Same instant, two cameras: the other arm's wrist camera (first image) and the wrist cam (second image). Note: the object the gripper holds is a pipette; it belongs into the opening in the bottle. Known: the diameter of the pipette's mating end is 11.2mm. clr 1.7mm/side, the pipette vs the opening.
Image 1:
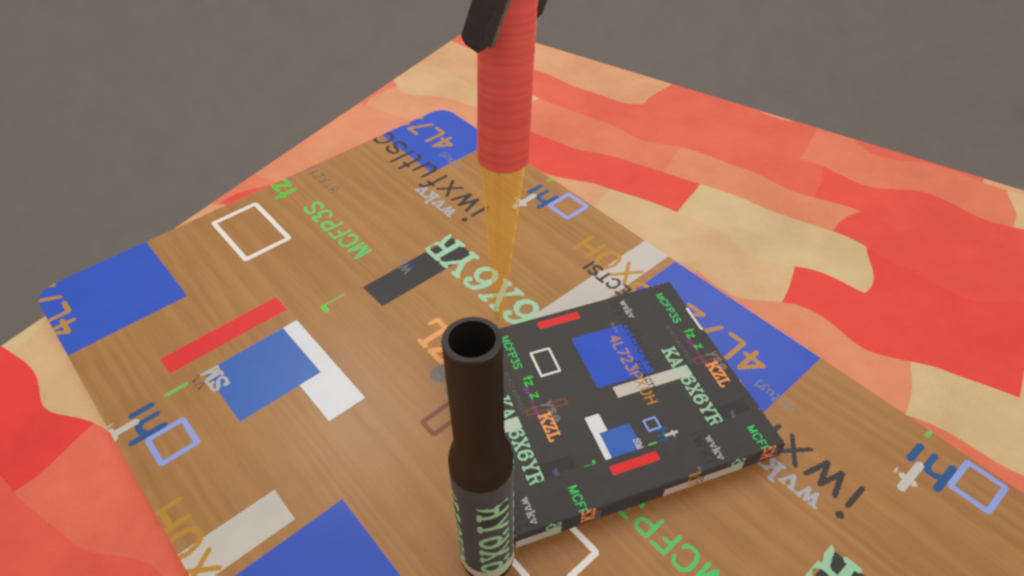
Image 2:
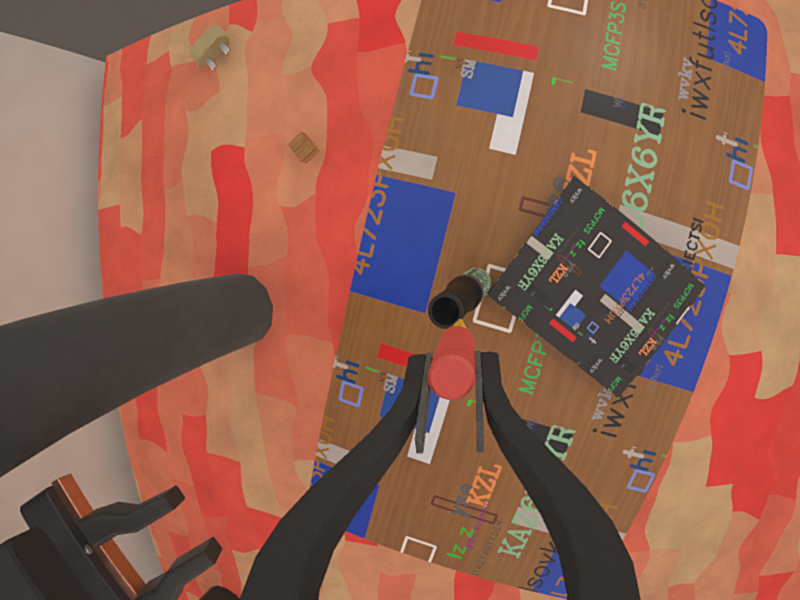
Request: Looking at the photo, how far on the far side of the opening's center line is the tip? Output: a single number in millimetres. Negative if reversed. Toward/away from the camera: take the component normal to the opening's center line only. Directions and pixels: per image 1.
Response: 4
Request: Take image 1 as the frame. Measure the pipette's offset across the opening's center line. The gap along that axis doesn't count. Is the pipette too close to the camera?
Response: No.
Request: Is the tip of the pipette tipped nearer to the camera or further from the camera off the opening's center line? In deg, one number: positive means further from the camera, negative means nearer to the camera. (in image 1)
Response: -6
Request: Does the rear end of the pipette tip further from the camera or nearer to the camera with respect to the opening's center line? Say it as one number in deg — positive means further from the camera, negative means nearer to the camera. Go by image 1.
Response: 6
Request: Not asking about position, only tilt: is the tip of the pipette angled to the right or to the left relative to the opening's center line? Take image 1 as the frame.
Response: Left
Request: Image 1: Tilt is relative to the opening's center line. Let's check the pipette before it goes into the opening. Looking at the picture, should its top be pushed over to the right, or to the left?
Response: Left
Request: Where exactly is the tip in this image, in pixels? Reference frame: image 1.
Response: (498, 320)
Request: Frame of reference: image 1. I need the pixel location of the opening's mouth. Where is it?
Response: (471, 338)
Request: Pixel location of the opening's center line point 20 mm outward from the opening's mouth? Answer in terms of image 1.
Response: (468, 293)
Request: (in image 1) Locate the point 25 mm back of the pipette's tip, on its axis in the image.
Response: (500, 254)
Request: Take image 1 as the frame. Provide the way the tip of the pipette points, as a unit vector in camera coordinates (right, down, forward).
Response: [-0.03, 0.77, 0.64]
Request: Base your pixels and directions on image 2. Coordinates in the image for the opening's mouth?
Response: (445, 311)
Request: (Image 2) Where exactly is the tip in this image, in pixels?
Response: (460, 321)
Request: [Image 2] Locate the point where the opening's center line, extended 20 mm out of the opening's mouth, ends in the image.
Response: (438, 317)
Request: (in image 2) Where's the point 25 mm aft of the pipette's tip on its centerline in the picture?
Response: (459, 329)
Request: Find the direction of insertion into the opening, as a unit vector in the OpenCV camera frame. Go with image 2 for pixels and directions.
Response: [0.26, -0.13, 0.96]
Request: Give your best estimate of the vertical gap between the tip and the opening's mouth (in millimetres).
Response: 3
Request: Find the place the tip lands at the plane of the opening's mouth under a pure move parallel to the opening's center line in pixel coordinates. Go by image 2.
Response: (461, 320)
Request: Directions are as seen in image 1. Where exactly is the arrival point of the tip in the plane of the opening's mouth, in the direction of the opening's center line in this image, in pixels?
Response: (499, 327)
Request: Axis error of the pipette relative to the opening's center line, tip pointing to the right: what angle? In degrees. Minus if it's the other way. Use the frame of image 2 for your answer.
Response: -6
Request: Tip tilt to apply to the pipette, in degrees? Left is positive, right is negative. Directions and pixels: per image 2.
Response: -6°
